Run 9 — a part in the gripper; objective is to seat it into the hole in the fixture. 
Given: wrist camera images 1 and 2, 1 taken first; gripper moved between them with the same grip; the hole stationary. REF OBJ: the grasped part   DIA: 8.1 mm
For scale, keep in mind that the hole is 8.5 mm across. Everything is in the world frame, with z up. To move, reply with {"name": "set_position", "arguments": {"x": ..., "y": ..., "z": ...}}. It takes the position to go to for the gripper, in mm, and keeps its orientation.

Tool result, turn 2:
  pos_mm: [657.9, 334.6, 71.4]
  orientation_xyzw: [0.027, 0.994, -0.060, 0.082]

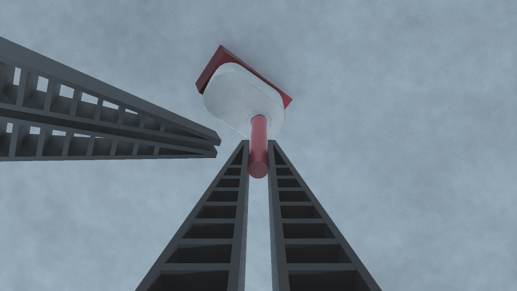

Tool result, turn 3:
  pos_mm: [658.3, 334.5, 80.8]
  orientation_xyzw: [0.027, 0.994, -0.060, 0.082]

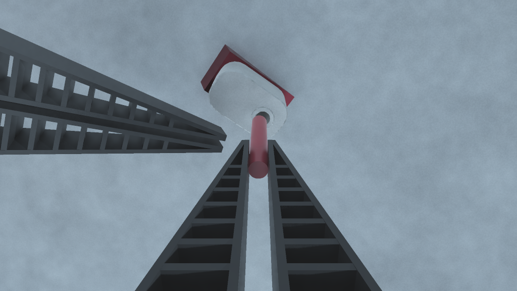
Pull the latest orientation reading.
[0.027, 0.994, -0.060, 0.082]

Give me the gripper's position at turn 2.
[657.9, 334.6, 71.4]

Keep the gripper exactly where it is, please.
{"name": "set_position", "arguments": {"x": 658.3, "y": 334.5, "z": 80.8}}
